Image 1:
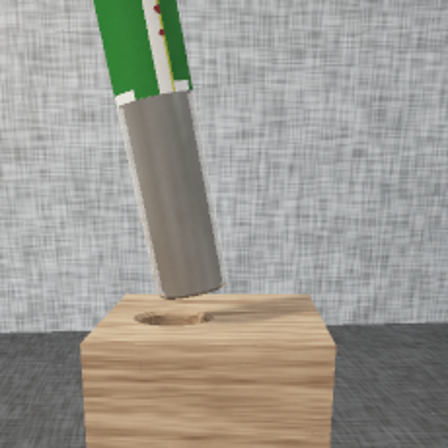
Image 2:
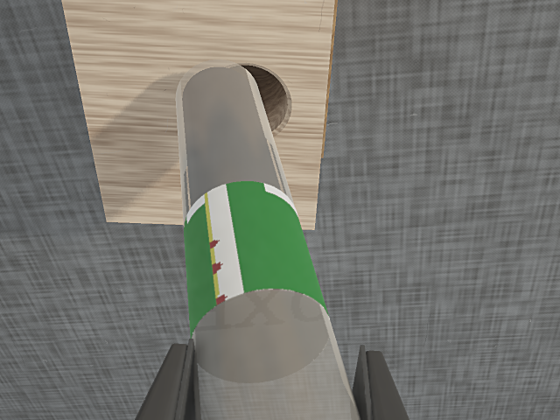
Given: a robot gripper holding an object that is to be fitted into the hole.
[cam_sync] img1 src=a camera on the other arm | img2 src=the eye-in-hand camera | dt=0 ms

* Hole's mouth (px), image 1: [173, 317]
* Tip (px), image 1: [193, 290]
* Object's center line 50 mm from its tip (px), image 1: [160, 128]
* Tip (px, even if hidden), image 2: [217, 97]
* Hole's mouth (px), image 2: [246, 105]
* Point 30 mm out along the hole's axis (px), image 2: [238, 161]
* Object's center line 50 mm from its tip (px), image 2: [237, 204]
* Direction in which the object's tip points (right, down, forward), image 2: [-0.17, -0.61, 0.78]
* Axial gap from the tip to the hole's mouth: 0.0104 m
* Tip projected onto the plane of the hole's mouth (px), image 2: [221, 80]
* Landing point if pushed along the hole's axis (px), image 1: [193, 322]
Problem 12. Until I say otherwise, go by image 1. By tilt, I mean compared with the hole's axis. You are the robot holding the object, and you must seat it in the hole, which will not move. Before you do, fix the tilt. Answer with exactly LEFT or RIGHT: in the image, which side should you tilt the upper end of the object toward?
RIGHT
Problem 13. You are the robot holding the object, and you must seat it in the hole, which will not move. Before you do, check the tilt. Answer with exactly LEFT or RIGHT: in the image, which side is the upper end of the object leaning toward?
LEFT
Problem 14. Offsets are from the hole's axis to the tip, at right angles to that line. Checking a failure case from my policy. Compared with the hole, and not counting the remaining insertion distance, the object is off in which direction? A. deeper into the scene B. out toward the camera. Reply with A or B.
B
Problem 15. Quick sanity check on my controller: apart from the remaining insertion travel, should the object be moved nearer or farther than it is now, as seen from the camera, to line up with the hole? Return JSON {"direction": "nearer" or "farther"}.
{"direction": "farther"}
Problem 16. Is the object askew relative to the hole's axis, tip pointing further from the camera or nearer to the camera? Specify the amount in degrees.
0°
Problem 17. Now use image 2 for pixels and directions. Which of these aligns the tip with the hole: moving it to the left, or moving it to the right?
Right
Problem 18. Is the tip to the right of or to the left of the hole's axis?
Left
